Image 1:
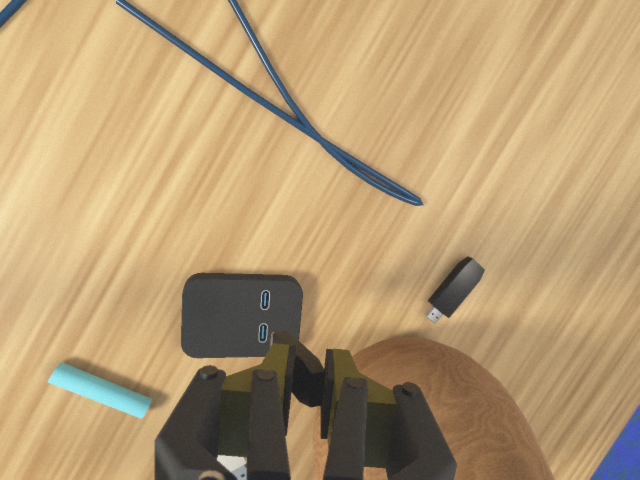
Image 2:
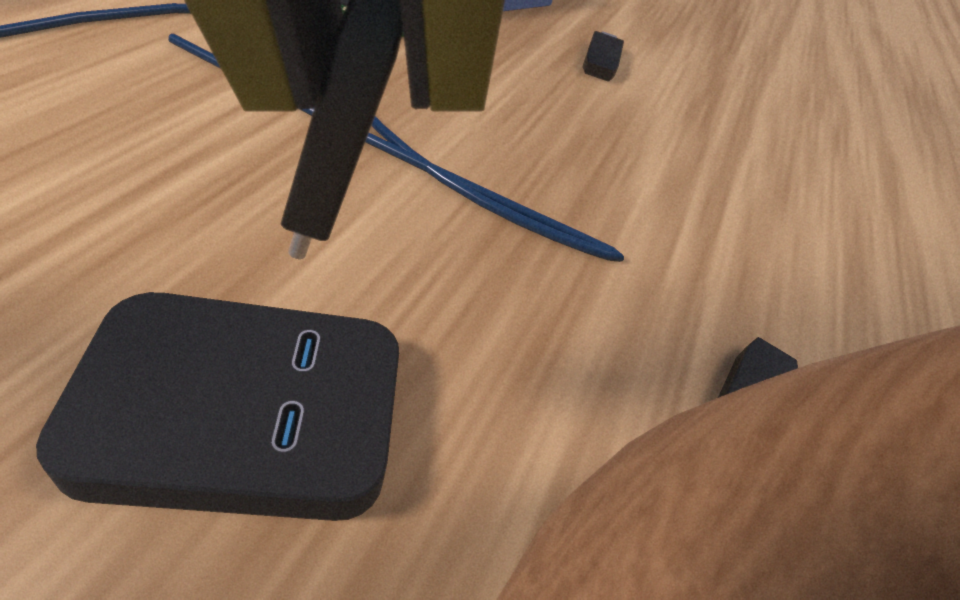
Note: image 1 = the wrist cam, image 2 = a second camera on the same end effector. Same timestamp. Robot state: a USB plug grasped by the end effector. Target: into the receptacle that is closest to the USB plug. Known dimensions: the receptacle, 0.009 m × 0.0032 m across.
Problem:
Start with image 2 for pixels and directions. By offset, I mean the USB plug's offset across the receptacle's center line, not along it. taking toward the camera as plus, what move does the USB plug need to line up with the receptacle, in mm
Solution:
-5.0 mm

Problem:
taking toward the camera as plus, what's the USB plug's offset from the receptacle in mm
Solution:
+5.0 mm

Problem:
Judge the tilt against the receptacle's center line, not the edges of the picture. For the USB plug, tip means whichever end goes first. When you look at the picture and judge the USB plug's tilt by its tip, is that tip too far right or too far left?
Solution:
The tip is too far left.

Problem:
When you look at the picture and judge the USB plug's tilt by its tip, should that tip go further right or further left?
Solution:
The tip should go further right.

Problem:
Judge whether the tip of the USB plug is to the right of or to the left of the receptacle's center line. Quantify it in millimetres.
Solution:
Left, 0.7 mm
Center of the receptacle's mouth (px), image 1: (265, 300)
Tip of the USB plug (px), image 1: (273, 341)
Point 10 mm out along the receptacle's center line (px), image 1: (267, 307)
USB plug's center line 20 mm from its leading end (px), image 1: (292, 362)
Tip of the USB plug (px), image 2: (300, 241)
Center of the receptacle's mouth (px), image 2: (306, 350)
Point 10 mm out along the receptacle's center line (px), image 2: (306, 318)
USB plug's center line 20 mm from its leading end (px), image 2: (338, 127)
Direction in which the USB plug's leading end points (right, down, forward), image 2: [-0.43, 0.65, 0.63]
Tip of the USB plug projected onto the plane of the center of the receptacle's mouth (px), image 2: (302, 371)
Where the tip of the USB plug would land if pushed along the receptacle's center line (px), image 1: (265, 310)

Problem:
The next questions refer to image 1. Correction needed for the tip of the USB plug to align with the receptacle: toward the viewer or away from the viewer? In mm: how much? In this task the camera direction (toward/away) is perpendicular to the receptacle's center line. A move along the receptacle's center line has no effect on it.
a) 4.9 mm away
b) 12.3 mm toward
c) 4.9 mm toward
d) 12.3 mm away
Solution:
c
